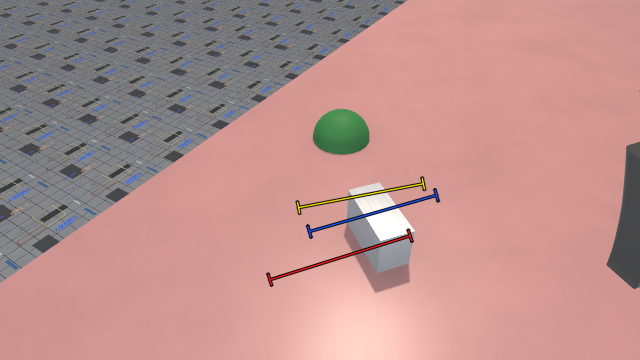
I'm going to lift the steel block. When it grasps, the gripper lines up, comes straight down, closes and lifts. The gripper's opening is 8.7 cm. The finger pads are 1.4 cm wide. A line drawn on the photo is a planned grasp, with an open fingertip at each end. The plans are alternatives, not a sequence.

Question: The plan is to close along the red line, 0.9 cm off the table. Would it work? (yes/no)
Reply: yes

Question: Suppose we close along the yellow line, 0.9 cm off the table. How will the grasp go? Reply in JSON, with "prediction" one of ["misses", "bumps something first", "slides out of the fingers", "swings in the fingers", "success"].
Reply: {"prediction": "misses"}
